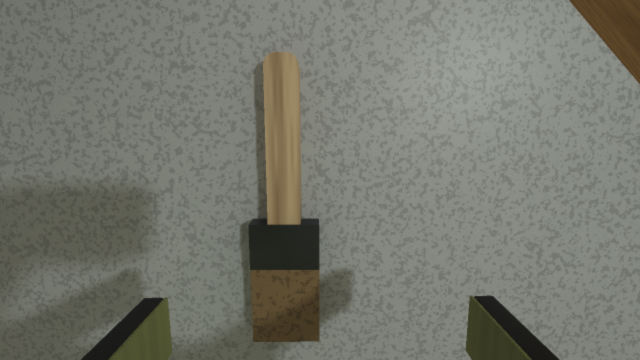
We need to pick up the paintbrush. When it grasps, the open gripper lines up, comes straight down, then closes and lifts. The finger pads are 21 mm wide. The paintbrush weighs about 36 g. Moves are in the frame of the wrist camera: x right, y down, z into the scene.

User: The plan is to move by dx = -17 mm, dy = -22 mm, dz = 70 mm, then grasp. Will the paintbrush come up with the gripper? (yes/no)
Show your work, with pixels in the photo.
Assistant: Open fingertips: [198, 231] and [381, 230]
Their height above the table: 5 mm
Way in: clear.
The fingers overlap it by 8 mm from their tips.
Width at the pads: 38 mm
Once gripped, the pads press on it head-on.
Weight: about 36 g
Center of mass: [285, 225], 2 mm horizontally from the middle of where it's gripped
The pads can hold that.
Answer: yes
